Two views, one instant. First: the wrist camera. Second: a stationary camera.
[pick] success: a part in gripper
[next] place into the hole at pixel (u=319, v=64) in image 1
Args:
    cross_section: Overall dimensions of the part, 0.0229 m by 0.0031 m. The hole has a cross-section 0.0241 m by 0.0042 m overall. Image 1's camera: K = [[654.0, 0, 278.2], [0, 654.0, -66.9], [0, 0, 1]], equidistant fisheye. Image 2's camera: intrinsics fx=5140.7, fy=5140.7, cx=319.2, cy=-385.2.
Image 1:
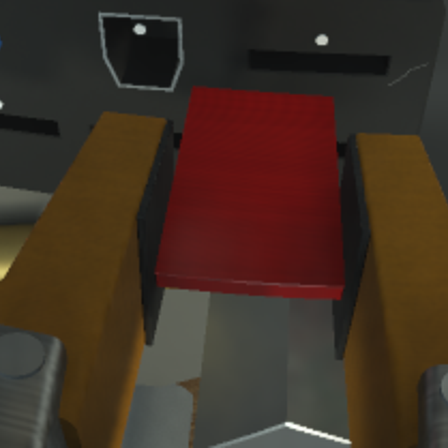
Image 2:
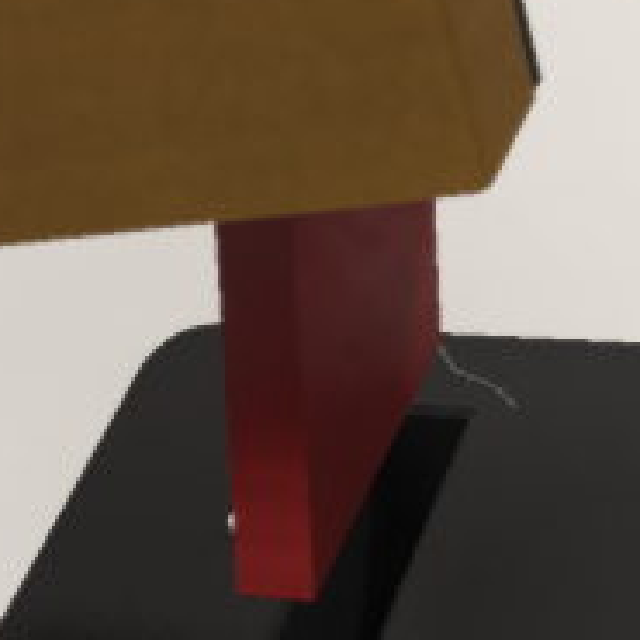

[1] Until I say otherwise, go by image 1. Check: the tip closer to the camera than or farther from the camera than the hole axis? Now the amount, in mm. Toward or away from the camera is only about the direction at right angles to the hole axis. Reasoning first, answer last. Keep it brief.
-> Image 1: tip at [262, 98], hole at [319, 64]
Image 2: tip at [345, 466], hole at [368, 534]
Let g be the gap along the axis, d the offset away from image 1's camera, and s the offset to the right in image 1
s ≈ -9.5 mm
In image 1 it looks 5.3 mm out along the axis: 0.6 g + 0.8 d + 0.06 s = 5.3
In image 2 it looks 2.8 mm out along the axis: 0.88 g - 0.09 d + 0.46 s = 2.8
Solving: g = 8.3 mm, d = 1.1 mm
So: Farther, 1.1 mm
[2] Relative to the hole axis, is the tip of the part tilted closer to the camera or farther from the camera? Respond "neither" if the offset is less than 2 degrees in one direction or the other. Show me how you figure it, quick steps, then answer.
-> If it were straight, the part would be seen about 40° from end-on
It's seen about 40° from end-on
Its rear end leans 40 - 40 = 0°
So: neither
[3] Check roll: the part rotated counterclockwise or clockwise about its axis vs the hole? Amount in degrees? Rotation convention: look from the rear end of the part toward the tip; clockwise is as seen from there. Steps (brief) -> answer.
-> Across its tip, its midline runs from [192, 92] to [332, 102]
Matched to the hole, that would run from [192, 93] to [332, 101]
So it's rolled about 2° clockwise
So: Clockwise, 2 degrees
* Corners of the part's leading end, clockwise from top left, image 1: [192, 85], [333, 95], [331, 109], [192, 99]
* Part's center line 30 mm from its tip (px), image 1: [252, 243]
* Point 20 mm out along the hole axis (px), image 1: [322, 144]
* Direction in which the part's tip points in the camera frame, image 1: [0.02, -0.43, 0.90]
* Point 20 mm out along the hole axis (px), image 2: [345, 112]
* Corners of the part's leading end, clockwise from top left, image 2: [372, 340], [442, 345], [314, 604], [238, 599]
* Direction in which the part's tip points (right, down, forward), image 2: [0.05, 0.95, 0.31]
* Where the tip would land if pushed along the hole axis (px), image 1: [264, 67]
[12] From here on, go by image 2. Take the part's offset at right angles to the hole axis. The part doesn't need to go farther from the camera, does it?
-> Yes, it does.
